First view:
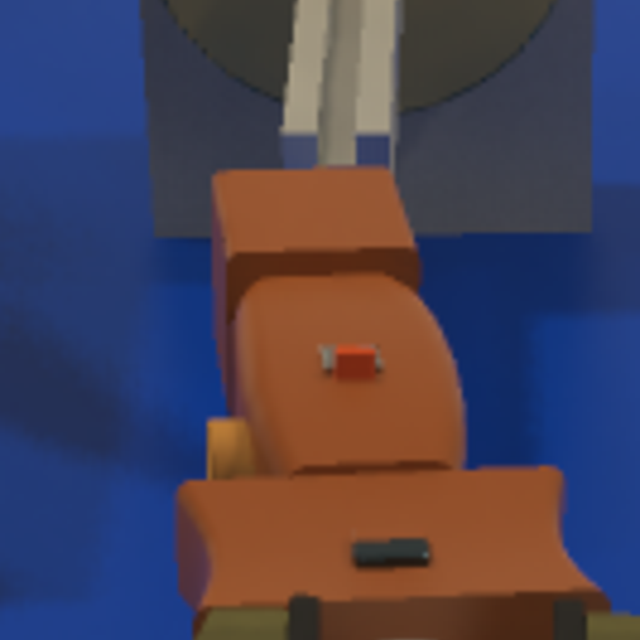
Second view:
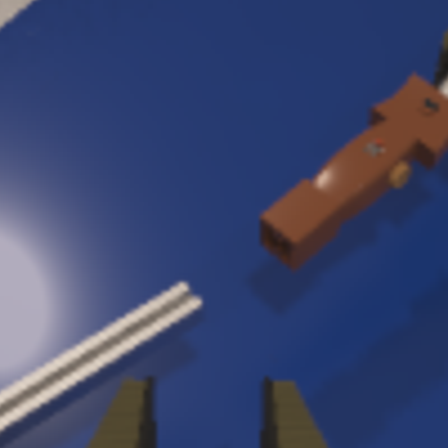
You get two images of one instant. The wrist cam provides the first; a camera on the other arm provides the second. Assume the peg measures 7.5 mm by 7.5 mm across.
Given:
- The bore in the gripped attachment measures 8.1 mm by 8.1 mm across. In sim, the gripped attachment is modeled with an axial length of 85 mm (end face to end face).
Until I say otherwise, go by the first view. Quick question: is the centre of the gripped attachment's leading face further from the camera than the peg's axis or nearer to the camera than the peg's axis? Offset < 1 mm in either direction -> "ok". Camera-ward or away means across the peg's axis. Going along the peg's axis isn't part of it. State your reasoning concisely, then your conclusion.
The first view: leading end at (302, 254), peg at (337, 183)
The second view: leading end at (277, 244), peg at (193, 301)
Let g be the gap along the axis, d the offset away from the first view's camera, and s the offset to the right in the first view
s ≈ -1.9 mm
In the first view it looks 4.6 mm out along the axis: 0.39 g + 0.92 d + 0.01 s = 4.6
In the second view it looks 23.2 mm out along the axis: 0.95 g - 0.26 d - 0.18 s = 23.2
Solving: g = 22.8 mm, d = -4.6 mm
So: Nearer
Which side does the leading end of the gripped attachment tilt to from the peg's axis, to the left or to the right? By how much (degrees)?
7 degrees left
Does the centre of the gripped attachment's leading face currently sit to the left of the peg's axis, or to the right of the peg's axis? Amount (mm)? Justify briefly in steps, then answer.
Leading end at (302, 254), peg at (337, 183)
Gap along the axis ≈ 22.8 mm
Pushed straight on, it lands at (315, 119)
Its miss has a component of 27.1 px to the left
Scale that way ≈ 14.42 px/mm
Offset = 27.1 / 14.42 = 1.9 mm
So: 1.9 mm left
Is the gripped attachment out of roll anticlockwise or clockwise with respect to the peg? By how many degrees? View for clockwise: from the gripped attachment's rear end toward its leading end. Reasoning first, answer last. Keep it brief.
Across its leading end, its midline runs from (211, 257) to (392, 251)
Matched to the peg, that would run from (212, 259) to (392, 249)
So it's rolled about 2° clockwise
So: 2 degrees clockwise
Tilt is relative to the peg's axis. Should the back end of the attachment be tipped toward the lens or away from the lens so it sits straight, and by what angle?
Away from the lens, 4°
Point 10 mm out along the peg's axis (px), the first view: (332, 241)
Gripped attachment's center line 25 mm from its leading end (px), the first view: (339, 406)
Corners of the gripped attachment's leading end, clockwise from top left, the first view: (210, 169), (393, 164), (392, 336), (213, 342)
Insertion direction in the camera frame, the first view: [-0.01, -0.51, 0.86]
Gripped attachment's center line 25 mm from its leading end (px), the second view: (351, 181)
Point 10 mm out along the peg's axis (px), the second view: (228, 280)
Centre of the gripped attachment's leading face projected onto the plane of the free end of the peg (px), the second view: (196, 294)
